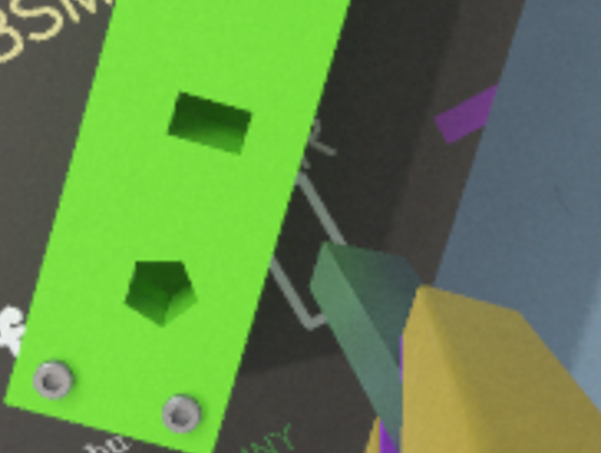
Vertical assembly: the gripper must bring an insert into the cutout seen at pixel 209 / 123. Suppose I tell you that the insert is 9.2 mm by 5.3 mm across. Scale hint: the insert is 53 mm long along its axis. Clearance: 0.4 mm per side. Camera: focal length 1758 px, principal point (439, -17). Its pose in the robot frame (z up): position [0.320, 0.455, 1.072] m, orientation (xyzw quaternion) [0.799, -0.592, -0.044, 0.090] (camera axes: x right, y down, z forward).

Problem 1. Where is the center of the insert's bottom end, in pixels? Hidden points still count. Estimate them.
(357, 271)

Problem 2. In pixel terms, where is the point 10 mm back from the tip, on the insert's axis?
(380, 309)

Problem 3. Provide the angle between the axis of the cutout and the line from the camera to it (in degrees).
17

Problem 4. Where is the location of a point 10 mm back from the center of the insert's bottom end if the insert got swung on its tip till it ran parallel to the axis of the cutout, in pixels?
(356, 307)

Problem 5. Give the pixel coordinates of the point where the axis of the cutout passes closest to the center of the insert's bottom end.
(169, 242)

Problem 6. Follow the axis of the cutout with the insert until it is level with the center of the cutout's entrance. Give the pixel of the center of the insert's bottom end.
(360, 147)

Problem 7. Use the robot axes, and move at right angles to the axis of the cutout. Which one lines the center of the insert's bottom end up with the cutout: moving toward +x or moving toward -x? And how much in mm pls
2.4 mm -x

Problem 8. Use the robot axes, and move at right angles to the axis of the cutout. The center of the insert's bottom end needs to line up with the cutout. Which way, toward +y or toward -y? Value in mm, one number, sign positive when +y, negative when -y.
19.8

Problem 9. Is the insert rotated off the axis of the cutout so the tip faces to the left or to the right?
left

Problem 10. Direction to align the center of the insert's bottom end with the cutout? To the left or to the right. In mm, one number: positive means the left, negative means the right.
20.0

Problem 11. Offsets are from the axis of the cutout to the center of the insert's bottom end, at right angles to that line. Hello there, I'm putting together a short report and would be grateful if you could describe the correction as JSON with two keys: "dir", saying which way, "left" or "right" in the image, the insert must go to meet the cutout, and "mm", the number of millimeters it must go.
{"dir": "left", "mm": 20.0}

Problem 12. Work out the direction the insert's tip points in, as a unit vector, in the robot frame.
[-0.03, 0.25, -0.97]

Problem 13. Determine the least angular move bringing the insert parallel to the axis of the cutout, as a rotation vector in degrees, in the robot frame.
[-14, -2, 0]
